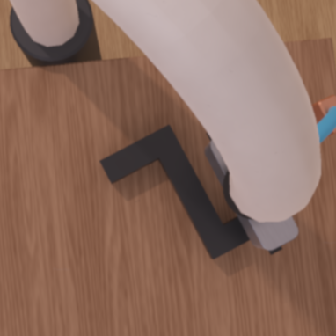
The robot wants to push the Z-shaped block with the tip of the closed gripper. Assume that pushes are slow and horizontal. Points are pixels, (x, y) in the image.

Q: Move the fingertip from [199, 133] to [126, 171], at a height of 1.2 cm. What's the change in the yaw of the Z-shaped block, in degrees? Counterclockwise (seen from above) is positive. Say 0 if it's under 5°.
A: 35
